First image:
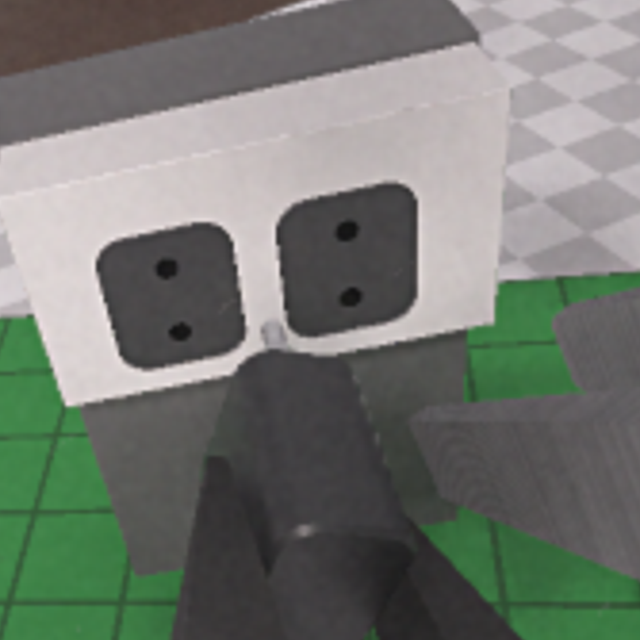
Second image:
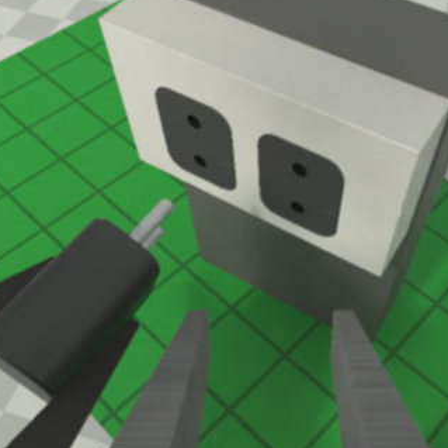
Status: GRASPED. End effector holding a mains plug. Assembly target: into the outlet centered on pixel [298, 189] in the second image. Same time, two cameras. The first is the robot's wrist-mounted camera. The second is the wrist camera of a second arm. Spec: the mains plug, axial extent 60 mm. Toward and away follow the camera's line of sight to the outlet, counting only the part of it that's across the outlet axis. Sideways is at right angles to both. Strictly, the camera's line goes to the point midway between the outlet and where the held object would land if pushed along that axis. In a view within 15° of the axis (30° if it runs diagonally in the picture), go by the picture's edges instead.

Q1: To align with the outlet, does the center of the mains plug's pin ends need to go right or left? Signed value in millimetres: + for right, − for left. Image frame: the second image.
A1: 27.2

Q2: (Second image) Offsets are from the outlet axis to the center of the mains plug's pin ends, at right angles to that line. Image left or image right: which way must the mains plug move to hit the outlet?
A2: Image right

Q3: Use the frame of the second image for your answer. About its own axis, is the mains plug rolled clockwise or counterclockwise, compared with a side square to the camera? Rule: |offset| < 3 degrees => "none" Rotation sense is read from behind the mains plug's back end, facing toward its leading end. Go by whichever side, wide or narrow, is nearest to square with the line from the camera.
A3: Counterclockwise

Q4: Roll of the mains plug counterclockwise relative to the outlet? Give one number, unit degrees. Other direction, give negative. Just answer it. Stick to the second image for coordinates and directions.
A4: -23

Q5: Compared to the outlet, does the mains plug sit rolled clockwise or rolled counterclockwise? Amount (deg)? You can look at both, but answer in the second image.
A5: Clockwise, 23 degrees

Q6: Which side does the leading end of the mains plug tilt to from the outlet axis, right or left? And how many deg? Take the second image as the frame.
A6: 0 degrees

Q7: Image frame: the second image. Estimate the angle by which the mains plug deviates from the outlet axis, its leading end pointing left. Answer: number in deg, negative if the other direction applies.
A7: 0
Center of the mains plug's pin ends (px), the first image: [257, 363]
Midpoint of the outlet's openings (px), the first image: [348, 265]
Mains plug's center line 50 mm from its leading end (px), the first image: [305, 556]
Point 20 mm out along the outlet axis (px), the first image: [369, 316]
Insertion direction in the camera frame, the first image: [-0.07, -0.68, 0.73]
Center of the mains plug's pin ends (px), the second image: [163, 216]
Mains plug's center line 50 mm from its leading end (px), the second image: [47, 345]
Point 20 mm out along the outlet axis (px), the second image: [267, 230]
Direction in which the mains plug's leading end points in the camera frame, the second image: [0.51, -0.72, 0.46]
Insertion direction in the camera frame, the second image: [0.51, -0.72, 0.46]
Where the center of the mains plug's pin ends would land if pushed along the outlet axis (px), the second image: [231, 143]
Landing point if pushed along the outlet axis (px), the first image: [232, 262]

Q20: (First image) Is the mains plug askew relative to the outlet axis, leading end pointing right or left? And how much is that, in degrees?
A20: 0 degrees

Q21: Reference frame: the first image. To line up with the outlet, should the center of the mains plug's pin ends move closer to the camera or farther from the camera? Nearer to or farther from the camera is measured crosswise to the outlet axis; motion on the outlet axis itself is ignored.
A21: Farther

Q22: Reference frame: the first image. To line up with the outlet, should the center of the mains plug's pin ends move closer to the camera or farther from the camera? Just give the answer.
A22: Farther
